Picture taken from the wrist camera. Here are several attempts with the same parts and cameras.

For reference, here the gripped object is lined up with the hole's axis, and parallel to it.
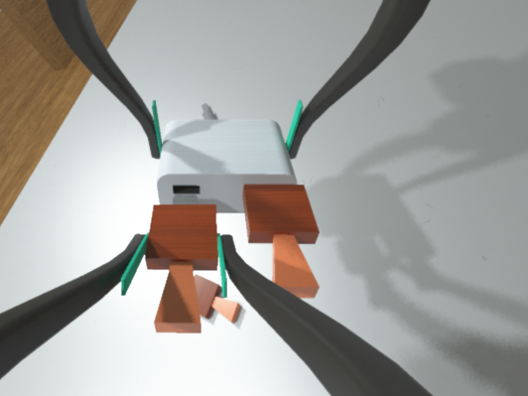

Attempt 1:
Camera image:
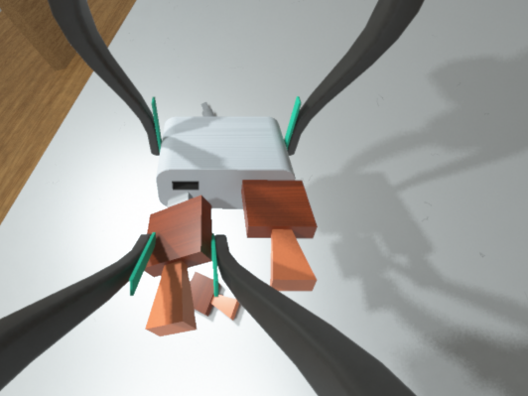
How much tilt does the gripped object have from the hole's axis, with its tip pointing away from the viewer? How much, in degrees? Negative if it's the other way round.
-2
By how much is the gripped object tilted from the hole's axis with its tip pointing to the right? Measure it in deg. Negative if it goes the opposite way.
0
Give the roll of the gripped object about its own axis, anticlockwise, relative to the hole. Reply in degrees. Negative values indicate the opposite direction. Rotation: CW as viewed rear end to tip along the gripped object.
31
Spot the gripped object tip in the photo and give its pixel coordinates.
[181, 196]
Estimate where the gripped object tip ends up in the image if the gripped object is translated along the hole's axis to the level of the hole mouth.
[182, 185]

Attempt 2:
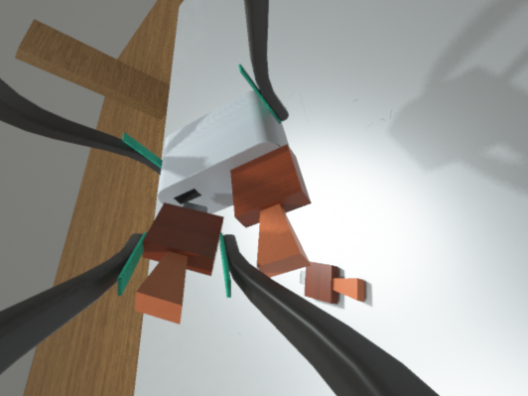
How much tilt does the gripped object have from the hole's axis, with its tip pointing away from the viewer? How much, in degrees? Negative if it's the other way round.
16
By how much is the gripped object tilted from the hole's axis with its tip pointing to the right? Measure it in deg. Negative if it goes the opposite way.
12
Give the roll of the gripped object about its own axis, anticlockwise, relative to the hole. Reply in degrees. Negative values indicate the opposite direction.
-39
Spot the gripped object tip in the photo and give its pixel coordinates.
[196, 207]
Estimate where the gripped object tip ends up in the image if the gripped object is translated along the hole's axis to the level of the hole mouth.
[196, 197]

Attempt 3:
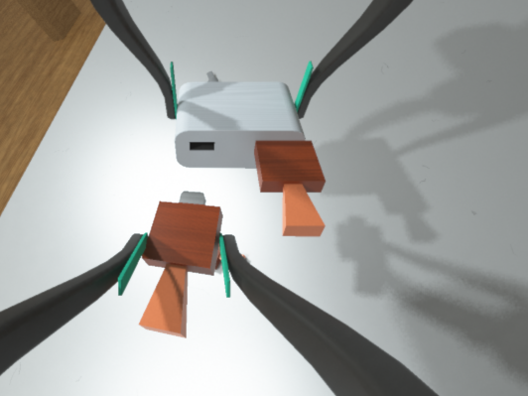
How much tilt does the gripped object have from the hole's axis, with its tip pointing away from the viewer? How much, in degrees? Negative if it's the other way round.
-6
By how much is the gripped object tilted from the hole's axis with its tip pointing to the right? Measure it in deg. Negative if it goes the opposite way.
10
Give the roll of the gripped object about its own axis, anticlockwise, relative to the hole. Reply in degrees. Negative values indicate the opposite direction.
10
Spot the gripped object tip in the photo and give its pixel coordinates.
[194, 193]
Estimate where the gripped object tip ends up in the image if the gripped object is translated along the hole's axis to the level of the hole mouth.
[195, 149]

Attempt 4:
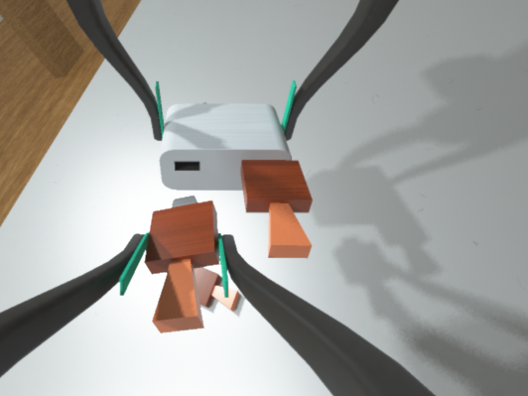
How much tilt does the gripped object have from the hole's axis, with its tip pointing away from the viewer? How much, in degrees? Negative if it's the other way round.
3
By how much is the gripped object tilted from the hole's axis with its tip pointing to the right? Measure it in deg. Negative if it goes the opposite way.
0
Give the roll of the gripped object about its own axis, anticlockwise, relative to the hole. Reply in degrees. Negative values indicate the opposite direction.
15
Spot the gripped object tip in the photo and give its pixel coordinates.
[185, 199]
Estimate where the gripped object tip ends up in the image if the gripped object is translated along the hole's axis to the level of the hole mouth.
[187, 172]

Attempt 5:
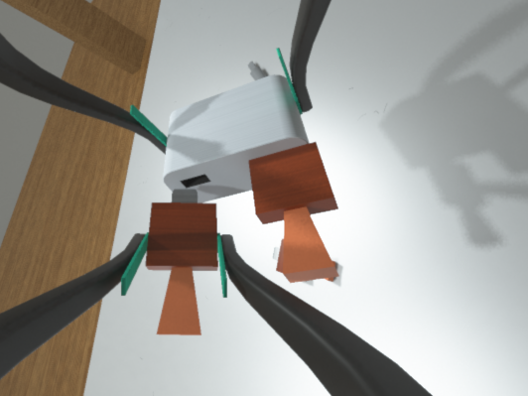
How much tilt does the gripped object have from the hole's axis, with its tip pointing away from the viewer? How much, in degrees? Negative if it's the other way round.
-10
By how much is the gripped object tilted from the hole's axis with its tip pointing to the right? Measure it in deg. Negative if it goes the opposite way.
-1
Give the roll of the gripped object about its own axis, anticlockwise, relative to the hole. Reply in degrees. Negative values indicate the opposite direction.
-25
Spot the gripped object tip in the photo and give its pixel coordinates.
[185, 190]
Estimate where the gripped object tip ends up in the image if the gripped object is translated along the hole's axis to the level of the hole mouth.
[185, 183]

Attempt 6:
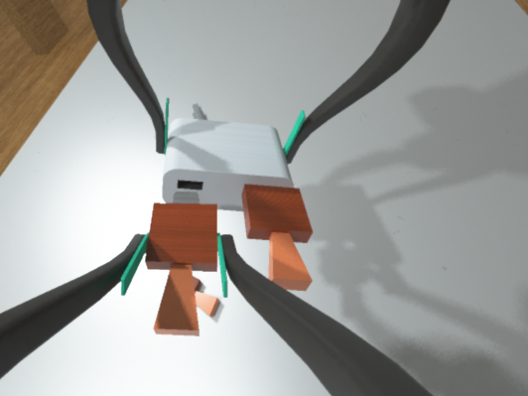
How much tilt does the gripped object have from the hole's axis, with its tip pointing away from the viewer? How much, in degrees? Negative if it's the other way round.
-8
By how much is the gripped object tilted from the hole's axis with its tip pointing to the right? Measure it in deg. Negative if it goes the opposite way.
1
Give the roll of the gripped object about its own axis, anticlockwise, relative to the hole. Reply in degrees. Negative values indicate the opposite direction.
6
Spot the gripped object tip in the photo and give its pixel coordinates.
[186, 194]
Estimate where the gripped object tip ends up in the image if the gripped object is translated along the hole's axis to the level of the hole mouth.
[187, 174]

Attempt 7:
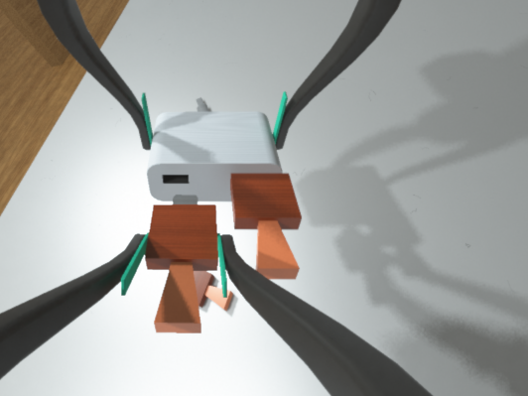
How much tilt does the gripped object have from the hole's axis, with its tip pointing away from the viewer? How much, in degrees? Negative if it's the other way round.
1
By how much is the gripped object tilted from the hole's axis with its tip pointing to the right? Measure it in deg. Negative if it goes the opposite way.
1
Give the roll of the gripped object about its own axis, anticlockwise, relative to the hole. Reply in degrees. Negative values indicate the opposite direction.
0
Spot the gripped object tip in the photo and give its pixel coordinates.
[185, 197]
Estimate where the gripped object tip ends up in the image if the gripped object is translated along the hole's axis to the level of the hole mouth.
[186, 179]
